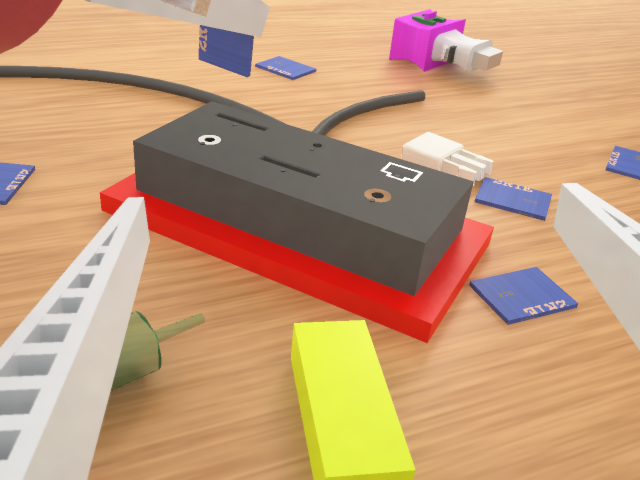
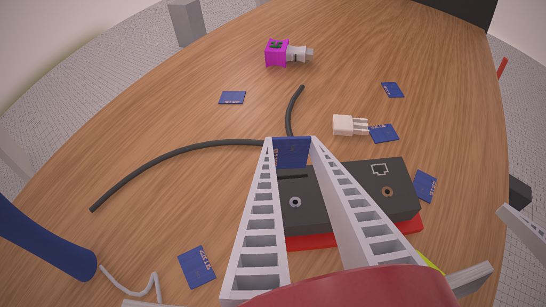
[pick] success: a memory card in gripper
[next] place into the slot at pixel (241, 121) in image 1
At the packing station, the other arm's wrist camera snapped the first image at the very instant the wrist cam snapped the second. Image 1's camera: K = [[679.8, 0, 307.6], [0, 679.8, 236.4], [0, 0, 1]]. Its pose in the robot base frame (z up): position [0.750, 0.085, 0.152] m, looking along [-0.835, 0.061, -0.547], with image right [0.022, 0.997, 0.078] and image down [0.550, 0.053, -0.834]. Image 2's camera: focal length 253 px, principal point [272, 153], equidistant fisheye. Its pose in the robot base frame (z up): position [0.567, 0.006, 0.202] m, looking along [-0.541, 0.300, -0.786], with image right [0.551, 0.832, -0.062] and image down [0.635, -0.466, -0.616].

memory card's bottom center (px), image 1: [223, 67]
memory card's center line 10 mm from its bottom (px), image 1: [225, 43]
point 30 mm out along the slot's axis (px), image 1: [243, 53]
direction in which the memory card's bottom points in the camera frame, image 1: [-0.14, 0.80, 0.58]
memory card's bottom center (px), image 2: [288, 167]
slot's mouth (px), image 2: [292, 176]
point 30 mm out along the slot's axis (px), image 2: [292, 153]
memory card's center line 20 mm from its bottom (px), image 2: [290, 149]
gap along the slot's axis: 25.2 mm
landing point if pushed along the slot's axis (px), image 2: [288, 185]
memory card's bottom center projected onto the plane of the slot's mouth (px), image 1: [223, 125]
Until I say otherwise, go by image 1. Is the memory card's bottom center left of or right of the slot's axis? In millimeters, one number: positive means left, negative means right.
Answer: +7.6
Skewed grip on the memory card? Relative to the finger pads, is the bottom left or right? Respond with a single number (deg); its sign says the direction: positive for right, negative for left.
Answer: 0
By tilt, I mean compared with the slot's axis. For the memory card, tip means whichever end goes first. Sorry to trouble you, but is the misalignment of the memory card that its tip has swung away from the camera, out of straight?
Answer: Yes
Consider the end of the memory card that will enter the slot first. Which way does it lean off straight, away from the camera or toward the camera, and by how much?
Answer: Away from the camera, 3°
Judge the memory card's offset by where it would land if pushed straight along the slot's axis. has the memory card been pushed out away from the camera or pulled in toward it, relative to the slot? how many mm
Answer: pulled in toward the camera, 4.9 mm
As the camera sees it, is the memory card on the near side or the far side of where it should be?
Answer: the near side
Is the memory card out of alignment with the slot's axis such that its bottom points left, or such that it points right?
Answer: left
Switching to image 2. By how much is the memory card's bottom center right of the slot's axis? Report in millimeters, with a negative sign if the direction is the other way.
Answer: -2.8
